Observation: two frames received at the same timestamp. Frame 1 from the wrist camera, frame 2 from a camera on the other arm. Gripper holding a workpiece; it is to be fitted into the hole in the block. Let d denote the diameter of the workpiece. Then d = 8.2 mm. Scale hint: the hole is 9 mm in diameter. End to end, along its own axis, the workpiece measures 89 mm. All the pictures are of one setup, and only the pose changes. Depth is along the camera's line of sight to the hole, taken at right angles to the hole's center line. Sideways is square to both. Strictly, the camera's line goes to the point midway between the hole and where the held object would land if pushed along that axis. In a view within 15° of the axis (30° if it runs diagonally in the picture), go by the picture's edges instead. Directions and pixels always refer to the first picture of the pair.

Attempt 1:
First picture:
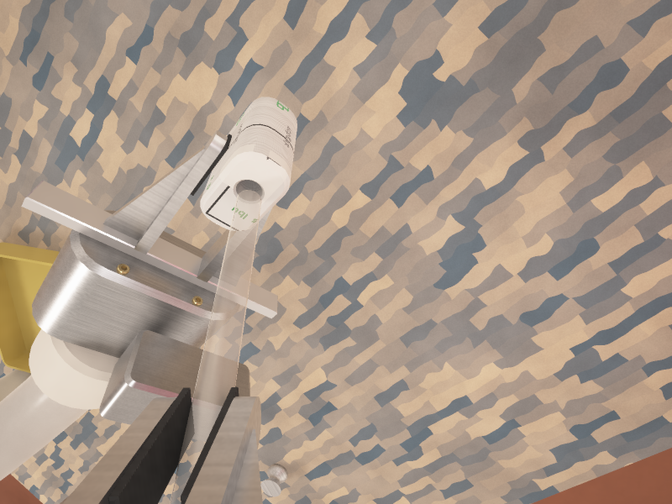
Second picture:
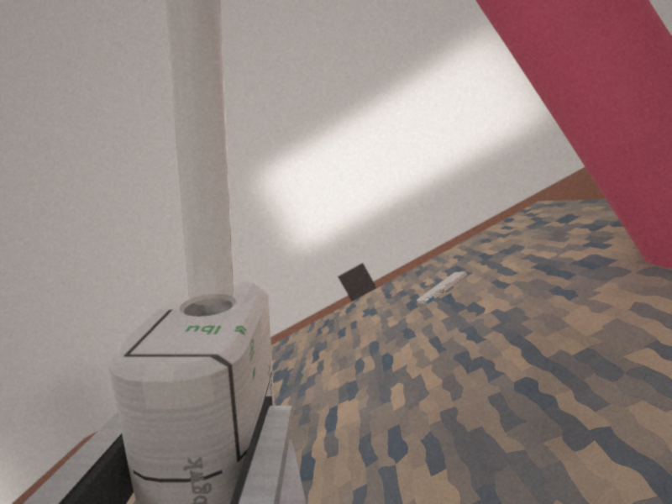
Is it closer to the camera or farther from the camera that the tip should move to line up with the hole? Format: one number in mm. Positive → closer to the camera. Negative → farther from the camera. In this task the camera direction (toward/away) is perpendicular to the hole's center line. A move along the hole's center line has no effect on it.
+1.2
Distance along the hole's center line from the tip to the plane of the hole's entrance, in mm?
1.8 mm

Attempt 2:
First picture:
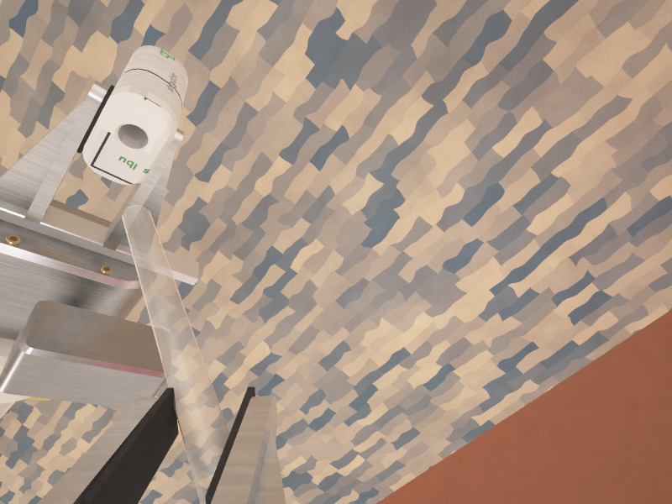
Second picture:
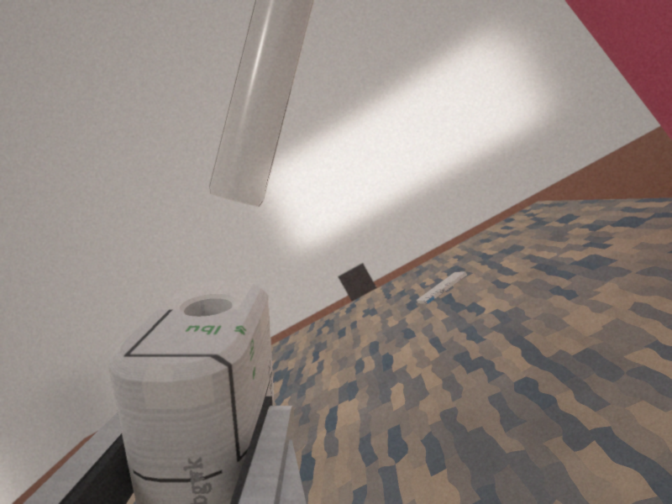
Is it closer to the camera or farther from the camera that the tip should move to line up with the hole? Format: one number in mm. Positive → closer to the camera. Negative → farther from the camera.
+12.1
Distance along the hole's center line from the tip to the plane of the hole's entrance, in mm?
22.0 mm

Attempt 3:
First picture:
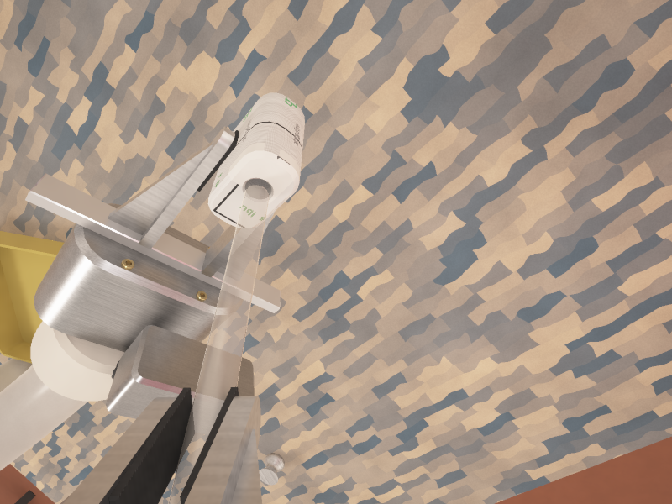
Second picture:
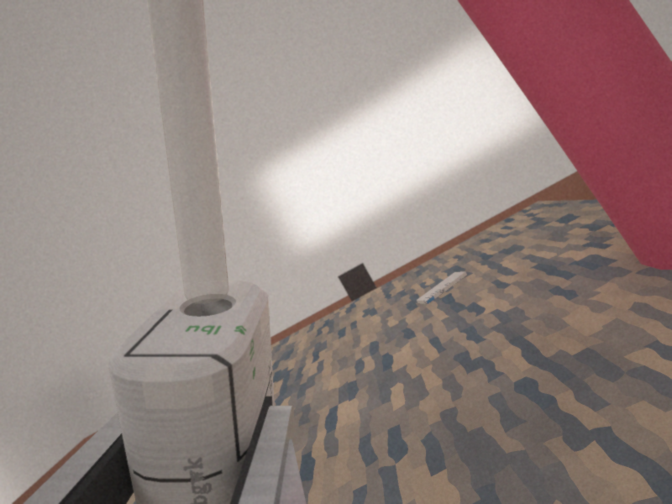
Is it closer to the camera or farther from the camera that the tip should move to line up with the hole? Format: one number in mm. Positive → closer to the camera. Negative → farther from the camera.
0.0
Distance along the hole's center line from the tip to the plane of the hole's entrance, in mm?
1.8 mm

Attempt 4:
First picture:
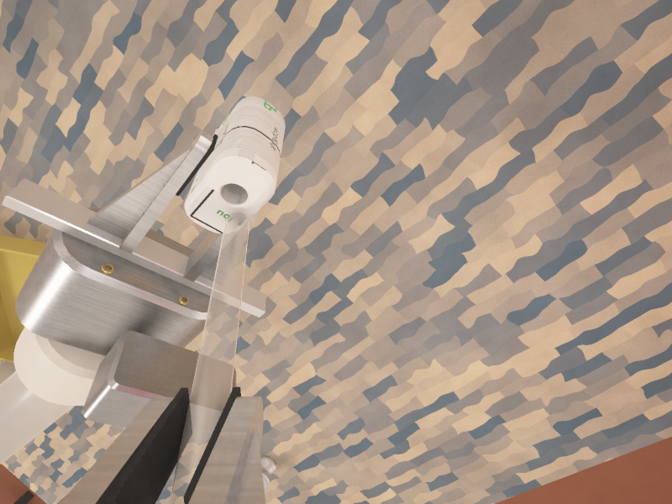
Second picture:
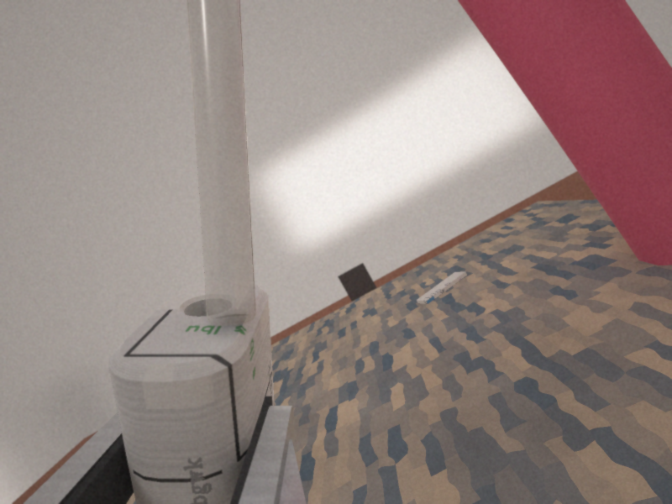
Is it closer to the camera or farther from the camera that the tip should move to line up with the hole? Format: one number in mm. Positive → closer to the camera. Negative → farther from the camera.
+10.1
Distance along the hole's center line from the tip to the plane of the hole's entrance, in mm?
0.9 mm
